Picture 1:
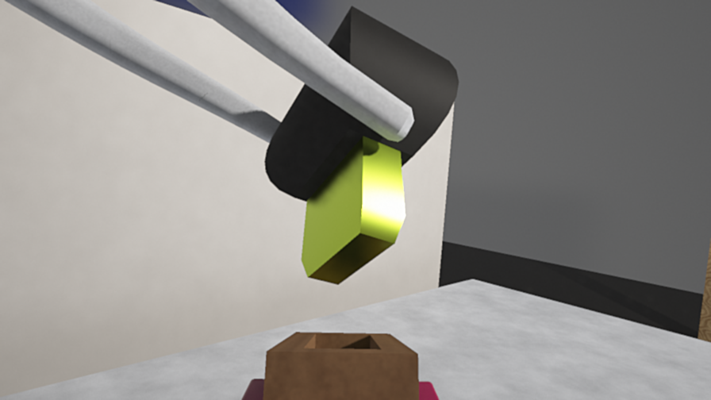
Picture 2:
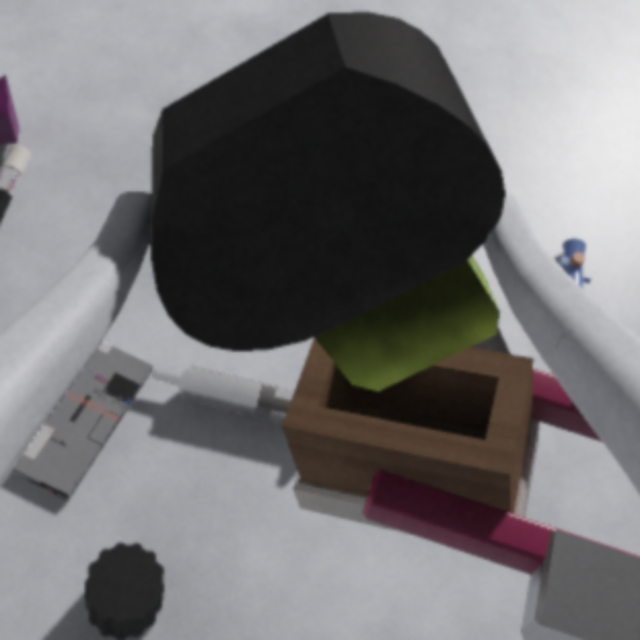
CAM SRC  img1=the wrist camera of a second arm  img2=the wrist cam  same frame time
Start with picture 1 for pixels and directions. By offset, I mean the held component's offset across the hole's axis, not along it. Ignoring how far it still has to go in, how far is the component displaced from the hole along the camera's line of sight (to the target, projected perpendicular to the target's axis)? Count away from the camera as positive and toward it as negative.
-5 mm

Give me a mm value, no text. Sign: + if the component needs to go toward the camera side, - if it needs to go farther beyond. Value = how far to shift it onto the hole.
-5

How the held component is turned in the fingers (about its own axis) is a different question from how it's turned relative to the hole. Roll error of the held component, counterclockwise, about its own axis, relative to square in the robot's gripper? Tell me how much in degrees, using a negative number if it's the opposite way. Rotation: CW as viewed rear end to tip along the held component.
+8.6

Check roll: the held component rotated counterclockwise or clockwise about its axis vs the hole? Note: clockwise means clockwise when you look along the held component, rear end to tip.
Counterclockwise

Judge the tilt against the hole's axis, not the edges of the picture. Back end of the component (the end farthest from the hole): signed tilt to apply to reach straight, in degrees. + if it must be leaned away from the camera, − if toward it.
-21.5°

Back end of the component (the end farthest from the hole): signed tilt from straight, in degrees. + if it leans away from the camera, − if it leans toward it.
21.5°

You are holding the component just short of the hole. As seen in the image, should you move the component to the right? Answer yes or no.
No
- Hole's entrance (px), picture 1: (342, 340)
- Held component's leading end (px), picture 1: (347, 261)
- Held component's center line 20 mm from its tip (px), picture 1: (349, 182)
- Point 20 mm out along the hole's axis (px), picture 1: (345, 242)
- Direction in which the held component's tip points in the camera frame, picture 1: [-0.01, 0.81, -0.58]
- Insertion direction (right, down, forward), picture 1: [-0.02, 0.97, -0.24]
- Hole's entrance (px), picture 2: (408, 391)
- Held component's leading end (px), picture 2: (431, 347)
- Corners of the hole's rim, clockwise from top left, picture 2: (337, 347), (499, 377), (485, 440), (317, 406)
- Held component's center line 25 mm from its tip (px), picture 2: (364, 252)
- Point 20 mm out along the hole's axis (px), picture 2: (398, 329)
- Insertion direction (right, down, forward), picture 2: [0.15, 0.65, 0.74]
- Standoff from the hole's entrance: 15 mm
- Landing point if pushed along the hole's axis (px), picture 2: (436, 394)
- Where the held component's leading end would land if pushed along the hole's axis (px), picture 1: (346, 342)

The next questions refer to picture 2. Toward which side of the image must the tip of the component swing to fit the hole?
Left
